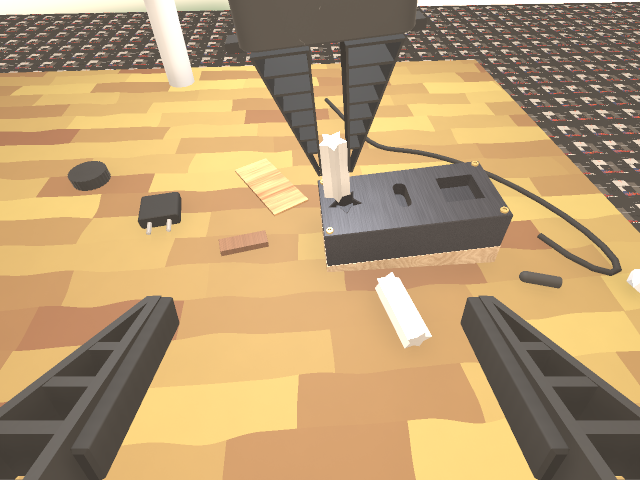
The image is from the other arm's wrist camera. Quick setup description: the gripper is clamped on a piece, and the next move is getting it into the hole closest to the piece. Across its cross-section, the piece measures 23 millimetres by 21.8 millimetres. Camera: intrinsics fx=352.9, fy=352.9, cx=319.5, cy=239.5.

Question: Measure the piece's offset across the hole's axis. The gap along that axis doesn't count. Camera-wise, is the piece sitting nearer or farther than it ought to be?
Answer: farther

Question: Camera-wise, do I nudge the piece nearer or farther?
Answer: nearer

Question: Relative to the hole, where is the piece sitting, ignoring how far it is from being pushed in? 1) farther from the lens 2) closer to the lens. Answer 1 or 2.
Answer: 1

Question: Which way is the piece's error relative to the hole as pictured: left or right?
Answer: Left

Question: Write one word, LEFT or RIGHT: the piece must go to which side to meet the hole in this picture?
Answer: RIGHT

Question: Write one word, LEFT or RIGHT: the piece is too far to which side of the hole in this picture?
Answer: LEFT

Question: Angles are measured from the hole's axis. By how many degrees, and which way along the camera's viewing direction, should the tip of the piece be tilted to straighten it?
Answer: 6° toward the camera
